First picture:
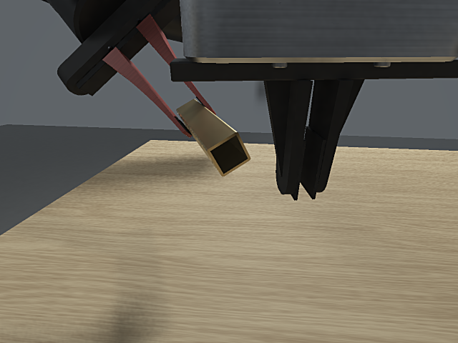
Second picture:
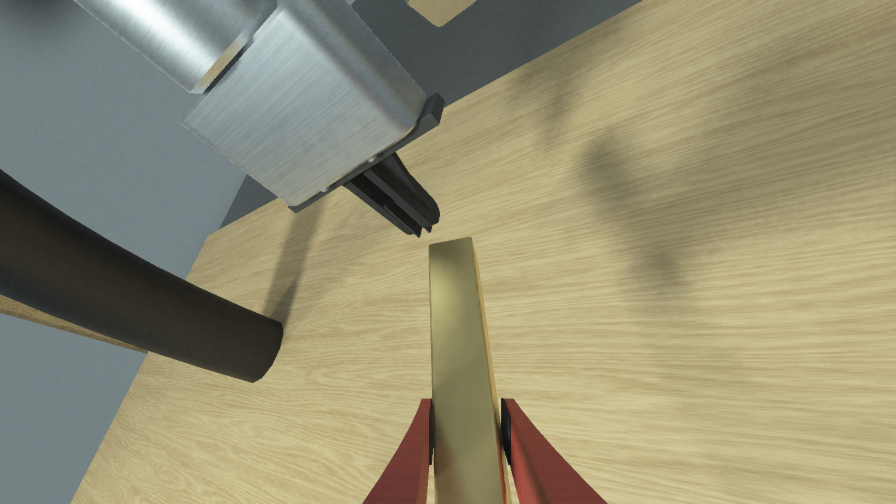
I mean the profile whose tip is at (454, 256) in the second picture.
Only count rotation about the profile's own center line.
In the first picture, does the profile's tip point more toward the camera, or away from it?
Toward

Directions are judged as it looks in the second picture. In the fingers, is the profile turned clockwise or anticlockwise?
Anticlockwise

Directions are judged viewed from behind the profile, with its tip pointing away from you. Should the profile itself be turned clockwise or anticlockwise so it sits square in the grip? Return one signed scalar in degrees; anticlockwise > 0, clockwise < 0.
-12
